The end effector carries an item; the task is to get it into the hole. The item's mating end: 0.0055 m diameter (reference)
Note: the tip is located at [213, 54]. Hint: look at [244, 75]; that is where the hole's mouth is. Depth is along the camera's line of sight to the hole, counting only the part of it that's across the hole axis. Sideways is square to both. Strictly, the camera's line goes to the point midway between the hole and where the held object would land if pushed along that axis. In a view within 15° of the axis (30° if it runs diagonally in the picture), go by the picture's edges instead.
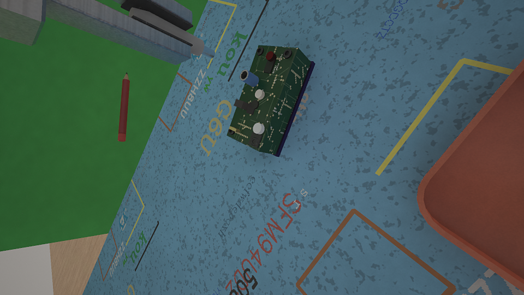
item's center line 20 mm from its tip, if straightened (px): [186, 38]
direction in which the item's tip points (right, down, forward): [0.61, 0.04, 0.79]
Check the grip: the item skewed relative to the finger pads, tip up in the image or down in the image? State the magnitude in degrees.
0°
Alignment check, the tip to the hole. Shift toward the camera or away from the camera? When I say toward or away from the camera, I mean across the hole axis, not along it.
toward
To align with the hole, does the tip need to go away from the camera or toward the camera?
toward
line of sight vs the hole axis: 49°
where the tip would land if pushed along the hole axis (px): [235, 68]
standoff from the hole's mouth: 21.5 mm
